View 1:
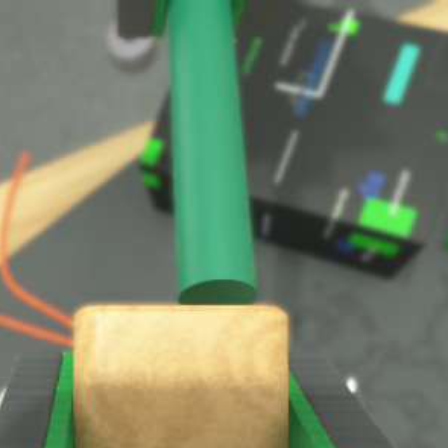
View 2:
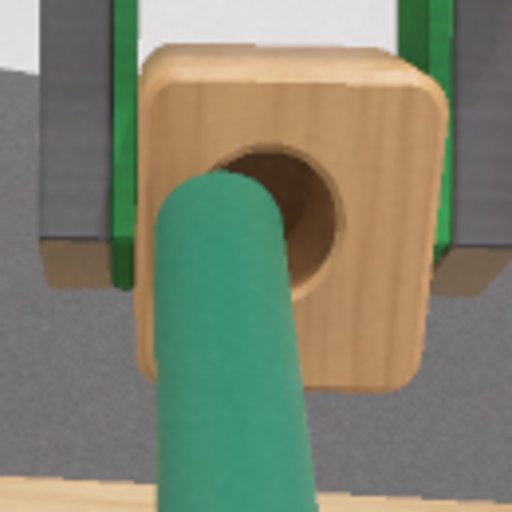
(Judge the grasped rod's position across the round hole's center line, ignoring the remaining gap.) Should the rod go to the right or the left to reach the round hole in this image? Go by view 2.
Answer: The right
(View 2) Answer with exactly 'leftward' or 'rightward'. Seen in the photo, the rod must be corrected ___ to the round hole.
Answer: rightward
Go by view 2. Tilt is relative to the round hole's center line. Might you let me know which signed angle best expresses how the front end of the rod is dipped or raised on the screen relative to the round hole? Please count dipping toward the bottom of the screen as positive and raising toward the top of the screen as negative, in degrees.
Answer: -18°
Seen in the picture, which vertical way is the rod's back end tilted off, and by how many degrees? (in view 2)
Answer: Down, 18°
